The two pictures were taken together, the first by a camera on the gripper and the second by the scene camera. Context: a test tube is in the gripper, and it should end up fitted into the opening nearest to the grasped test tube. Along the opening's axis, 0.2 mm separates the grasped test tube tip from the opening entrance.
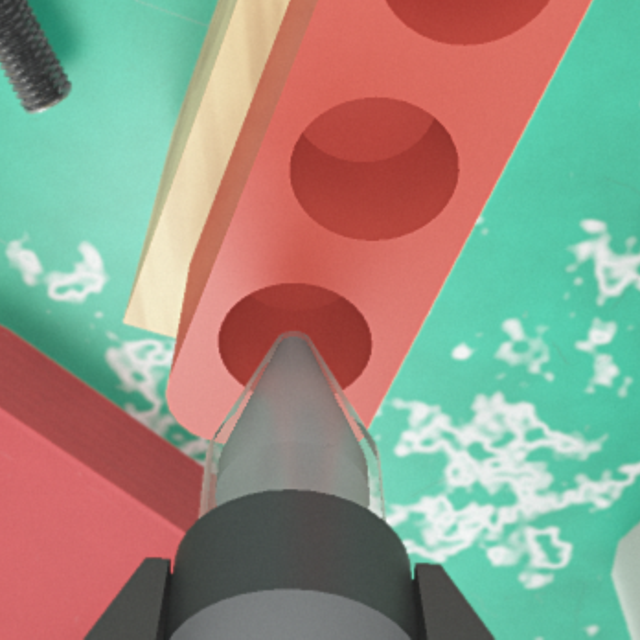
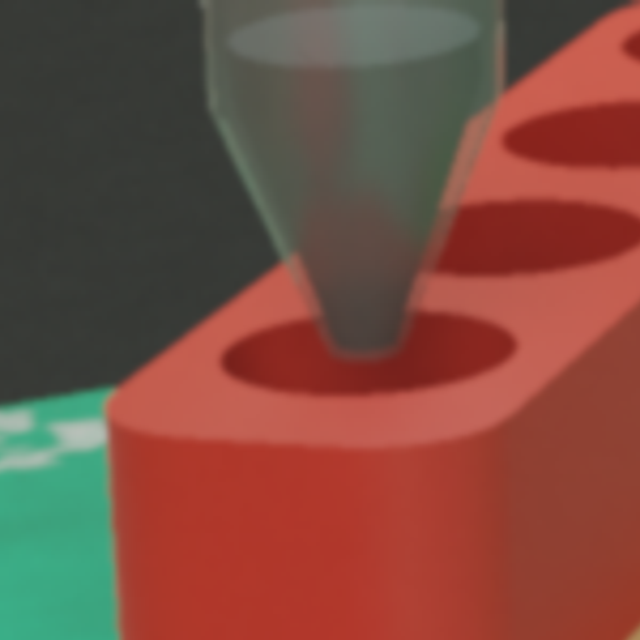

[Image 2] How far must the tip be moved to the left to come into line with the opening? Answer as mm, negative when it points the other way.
-0.2
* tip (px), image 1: (293, 345)
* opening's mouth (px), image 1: (294, 344)
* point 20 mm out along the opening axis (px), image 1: (293, 438)
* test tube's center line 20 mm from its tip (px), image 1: (292, 440)
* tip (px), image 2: (365, 350)
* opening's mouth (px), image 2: (368, 352)
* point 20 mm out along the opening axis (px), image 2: (359, 144)
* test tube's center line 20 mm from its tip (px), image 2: (357, 142)
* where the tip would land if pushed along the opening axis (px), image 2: (365, 352)
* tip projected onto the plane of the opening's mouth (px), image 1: (293, 344)
